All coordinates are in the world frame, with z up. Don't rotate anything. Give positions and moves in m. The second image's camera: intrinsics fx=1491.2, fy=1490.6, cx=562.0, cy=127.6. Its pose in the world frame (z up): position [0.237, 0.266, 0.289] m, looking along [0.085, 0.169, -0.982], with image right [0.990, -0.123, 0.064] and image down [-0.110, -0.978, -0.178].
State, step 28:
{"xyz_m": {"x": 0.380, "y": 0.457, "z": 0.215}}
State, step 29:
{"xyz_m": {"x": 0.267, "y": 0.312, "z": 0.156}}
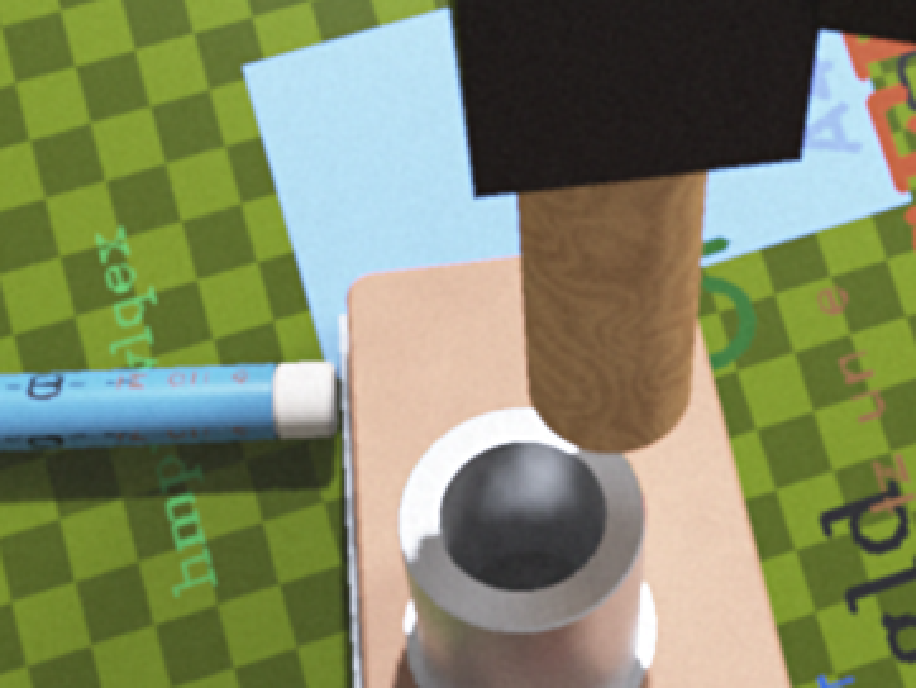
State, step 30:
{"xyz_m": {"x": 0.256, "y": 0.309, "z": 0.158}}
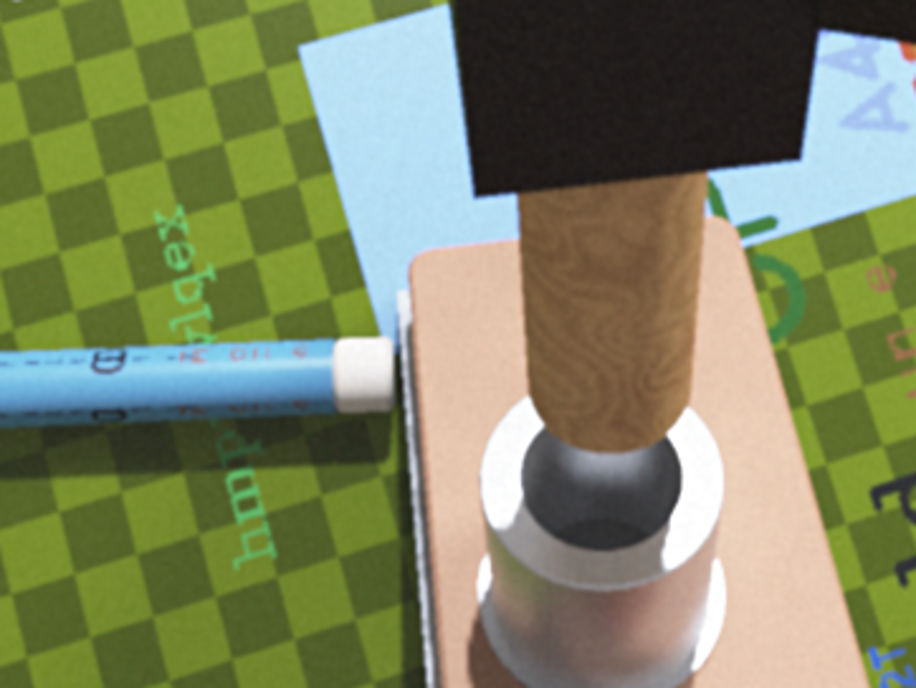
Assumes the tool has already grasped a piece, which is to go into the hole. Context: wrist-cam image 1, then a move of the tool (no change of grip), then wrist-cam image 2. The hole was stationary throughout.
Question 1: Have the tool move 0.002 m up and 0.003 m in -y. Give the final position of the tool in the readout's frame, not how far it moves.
{"x": 0.256, "y": 0.306, "z": 0.160}
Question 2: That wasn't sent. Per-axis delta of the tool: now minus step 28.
{"x": -0.124, "y": -0.148, "z": -0.057}
